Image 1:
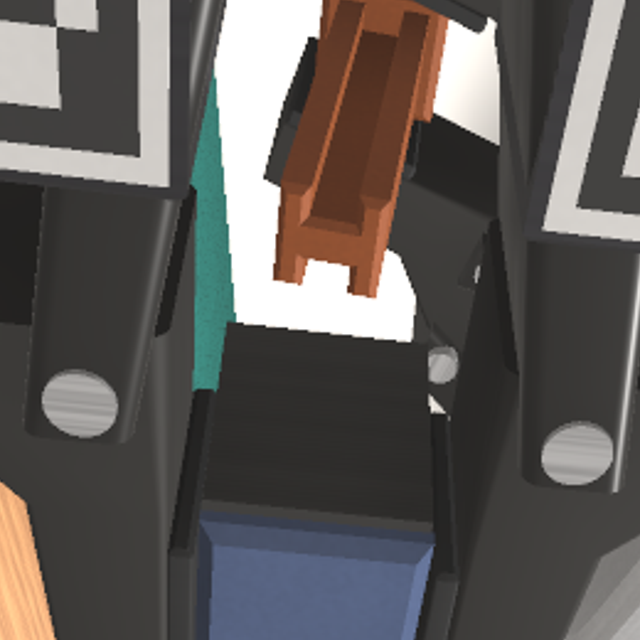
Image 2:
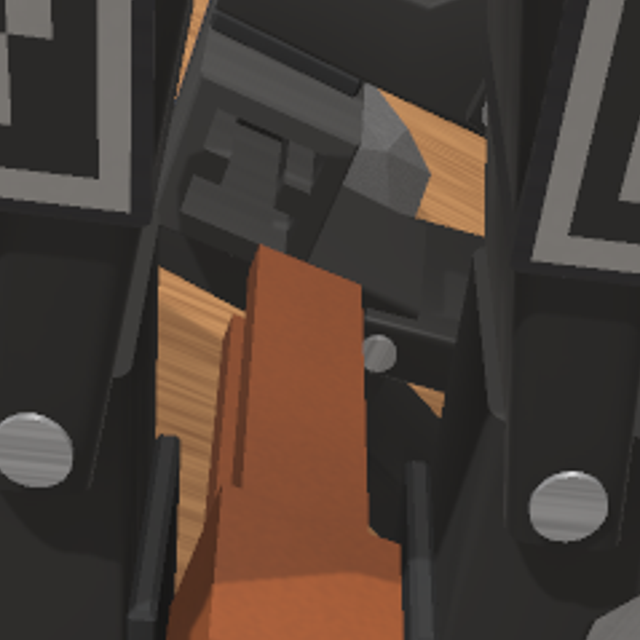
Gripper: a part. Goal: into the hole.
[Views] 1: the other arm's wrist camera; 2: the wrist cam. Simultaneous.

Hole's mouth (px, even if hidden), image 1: (318, 412)
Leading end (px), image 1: (328, 245)
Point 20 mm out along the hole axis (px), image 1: (325, 289)
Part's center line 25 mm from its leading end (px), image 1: (359, 125)
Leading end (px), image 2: (291, 309)
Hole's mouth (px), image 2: (252, 184)
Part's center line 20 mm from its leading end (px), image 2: (286, 419)
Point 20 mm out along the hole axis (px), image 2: (236, 293)
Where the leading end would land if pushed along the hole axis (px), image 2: (301, 207)
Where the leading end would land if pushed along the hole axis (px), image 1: (322, 359)

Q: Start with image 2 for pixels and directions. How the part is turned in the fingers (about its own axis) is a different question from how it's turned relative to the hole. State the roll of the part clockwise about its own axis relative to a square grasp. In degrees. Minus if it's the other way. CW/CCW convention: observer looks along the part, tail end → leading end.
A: 16

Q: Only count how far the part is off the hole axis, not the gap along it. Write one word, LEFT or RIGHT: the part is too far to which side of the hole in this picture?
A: RIGHT

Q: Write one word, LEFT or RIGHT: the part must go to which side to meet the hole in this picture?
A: LEFT

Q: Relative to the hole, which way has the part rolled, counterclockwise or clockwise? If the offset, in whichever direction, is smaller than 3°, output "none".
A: none

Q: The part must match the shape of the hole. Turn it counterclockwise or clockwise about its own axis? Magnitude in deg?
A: 0°

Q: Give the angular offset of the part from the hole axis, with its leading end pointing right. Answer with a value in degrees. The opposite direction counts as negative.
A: -2

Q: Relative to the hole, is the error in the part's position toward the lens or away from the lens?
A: Away from the lens

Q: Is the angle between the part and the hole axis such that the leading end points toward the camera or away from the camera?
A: Away

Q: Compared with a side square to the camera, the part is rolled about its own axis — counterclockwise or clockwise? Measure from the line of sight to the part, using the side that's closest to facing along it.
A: Clockwise
